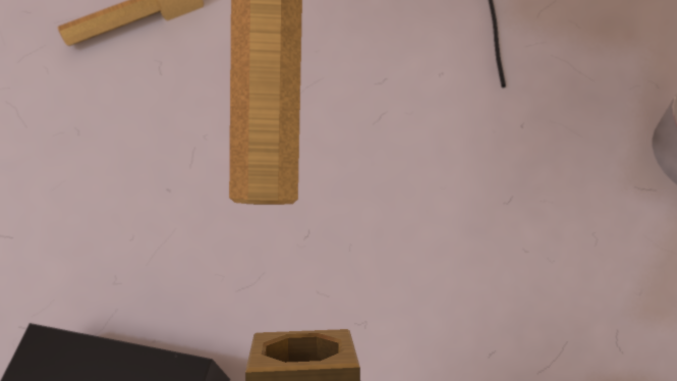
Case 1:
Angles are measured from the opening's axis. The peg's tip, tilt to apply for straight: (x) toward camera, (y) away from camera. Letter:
y
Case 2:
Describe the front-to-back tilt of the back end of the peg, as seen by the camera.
Leaning away from the camera
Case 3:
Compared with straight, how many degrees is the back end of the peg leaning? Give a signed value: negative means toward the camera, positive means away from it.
+1.6°
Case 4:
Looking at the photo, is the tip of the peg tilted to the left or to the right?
To the left.
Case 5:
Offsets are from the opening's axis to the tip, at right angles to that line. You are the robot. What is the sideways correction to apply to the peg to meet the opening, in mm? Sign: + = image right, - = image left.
+4.6 mm
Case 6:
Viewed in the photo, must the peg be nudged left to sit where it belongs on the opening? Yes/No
No
